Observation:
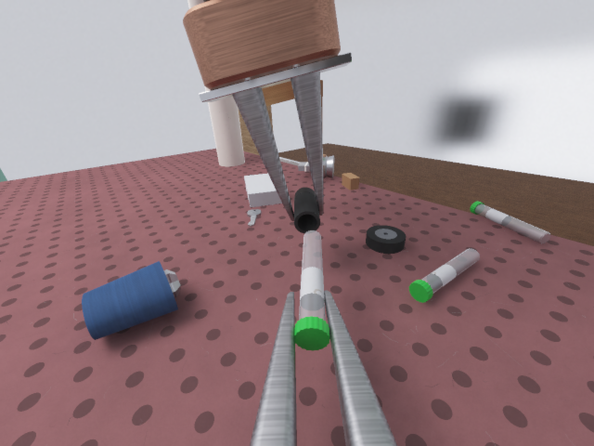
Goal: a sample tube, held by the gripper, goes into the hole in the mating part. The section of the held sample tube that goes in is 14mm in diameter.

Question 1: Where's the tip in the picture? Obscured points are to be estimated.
(312, 237)
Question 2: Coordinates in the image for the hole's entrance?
(307, 222)
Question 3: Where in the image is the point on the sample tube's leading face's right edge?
(320, 236)
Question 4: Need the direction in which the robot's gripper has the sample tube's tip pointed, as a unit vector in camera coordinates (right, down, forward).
[0.06, -0.50, 0.87]
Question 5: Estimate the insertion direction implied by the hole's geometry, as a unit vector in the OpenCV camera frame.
[0.00, -0.49, 0.87]
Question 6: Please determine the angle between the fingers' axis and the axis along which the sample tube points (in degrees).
4
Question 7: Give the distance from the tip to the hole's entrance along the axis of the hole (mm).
24
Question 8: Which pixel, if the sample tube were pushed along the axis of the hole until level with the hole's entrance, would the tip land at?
(310, 222)
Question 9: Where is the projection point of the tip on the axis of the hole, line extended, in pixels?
(308, 237)
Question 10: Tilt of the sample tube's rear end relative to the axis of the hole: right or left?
Left
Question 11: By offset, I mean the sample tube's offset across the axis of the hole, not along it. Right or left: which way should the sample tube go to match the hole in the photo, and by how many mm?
Left, 3 mm
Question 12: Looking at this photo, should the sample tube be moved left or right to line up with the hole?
It should be moved left.
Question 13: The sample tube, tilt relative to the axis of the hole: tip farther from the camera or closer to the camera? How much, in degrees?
0°
